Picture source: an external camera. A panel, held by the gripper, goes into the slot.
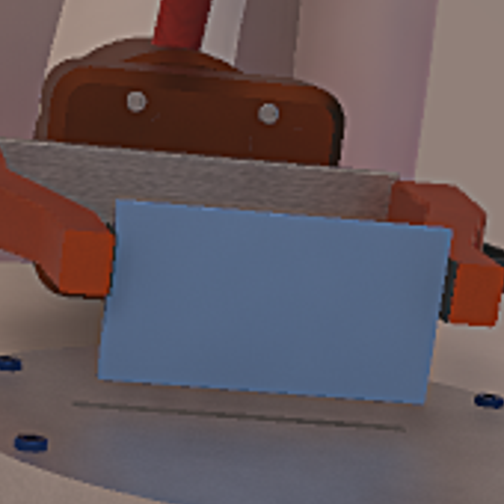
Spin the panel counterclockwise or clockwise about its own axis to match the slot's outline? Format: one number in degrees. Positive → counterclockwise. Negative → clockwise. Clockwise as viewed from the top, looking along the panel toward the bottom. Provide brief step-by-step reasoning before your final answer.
Across its bottom, its midline runs from (97, 378) to (422, 403)
Matched to the slot, that would run from (97, 378) to (422, 403)
So it's rolled about 0°
Final answer: 0

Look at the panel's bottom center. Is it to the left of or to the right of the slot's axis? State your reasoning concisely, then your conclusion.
Bottom at (261, 390), slot at (240, 416)
Gap along the axis ≈ 4.9 mm
Pushed straight in, it lands at (258, 413)
Its miss has a component of 17.6 px right
Scale that way ≈ 4.89 px/mm
Offset = 17.6 / 4.89 = 3.6 mm
Final answer: right
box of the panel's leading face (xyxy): [96, 376, 424, 405]
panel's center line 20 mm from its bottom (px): (274, 294)
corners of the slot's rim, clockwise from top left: (71, 401), (401, 426), (407, 431), (73, 406)
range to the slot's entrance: 39.7 cm
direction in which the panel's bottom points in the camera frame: [-0.10, 0.95, 0.31]
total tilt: 0 degrees
